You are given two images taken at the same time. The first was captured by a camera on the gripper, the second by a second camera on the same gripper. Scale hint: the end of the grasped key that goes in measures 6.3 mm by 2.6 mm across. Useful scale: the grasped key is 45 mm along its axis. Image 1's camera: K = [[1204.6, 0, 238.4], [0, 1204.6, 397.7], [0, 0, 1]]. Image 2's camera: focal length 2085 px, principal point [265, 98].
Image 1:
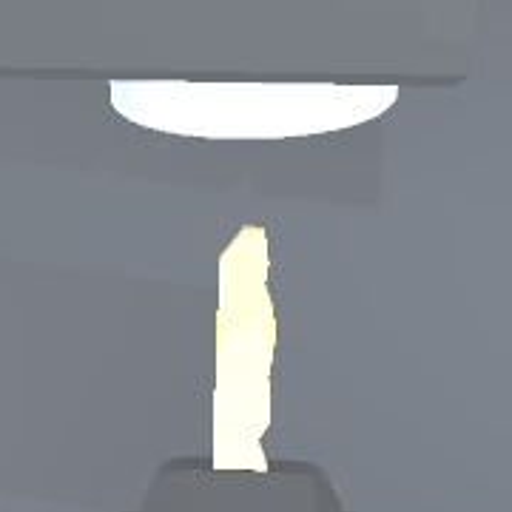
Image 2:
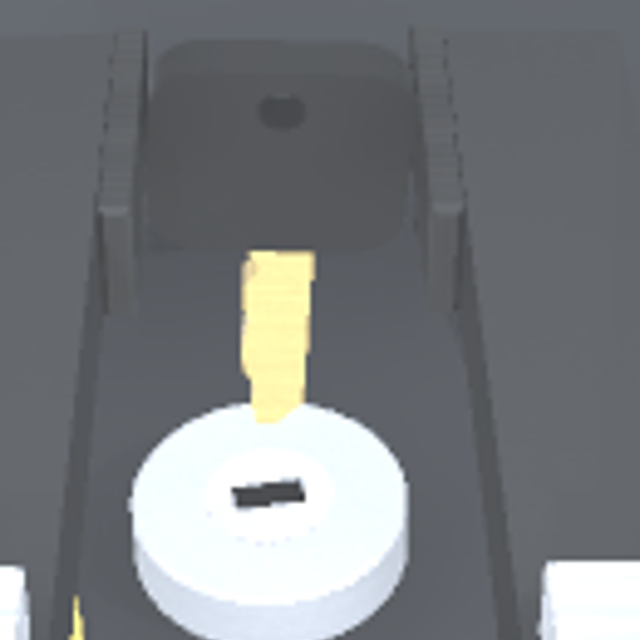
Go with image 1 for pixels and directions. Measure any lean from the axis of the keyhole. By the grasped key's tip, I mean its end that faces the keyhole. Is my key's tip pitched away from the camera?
Yes.
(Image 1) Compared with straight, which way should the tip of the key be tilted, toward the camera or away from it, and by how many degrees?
Toward the camera, 11°
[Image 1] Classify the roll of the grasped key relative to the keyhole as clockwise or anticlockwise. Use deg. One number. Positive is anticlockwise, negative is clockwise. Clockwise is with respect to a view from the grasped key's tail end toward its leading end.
-9
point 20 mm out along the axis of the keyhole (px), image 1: [257, 295]
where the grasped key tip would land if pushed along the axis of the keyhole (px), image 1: [251, 101]
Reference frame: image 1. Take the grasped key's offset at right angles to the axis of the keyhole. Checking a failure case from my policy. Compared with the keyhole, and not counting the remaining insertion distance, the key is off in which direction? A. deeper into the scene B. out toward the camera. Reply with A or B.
B
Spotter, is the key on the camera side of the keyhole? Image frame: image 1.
Yes
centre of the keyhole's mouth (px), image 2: [268, 494]
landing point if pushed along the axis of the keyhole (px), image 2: [271, 506]
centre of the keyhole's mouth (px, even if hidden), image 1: [253, 97]
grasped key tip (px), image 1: [254, 229]
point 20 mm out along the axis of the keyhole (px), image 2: [261, 336]
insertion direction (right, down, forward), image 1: [-0.02, -0.87, -0.49]
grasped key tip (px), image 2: [266, 411]
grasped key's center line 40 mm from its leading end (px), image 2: [281, 103]
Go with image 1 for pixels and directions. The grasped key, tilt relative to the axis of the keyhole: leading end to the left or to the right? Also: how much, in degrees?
right, 4 degrees
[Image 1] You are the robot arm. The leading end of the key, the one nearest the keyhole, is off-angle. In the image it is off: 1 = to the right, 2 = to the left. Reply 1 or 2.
1
